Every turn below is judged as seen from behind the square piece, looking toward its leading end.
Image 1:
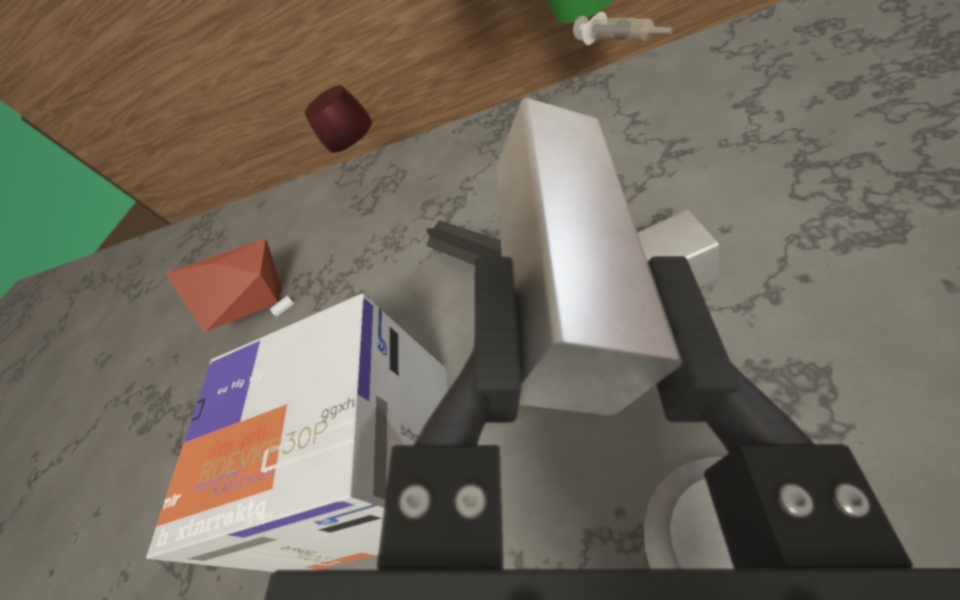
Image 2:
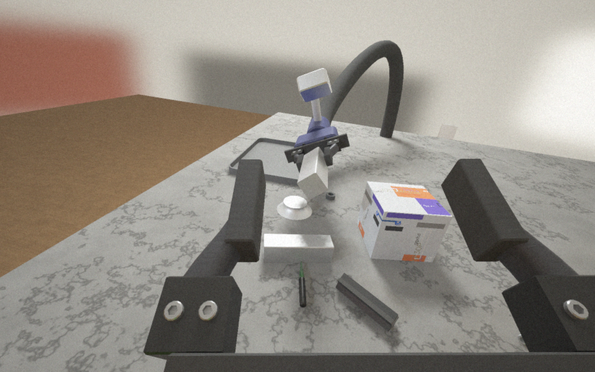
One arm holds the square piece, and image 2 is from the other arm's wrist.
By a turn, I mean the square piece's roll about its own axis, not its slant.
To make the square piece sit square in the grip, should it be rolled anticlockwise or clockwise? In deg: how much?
16 degrees anticlockwise
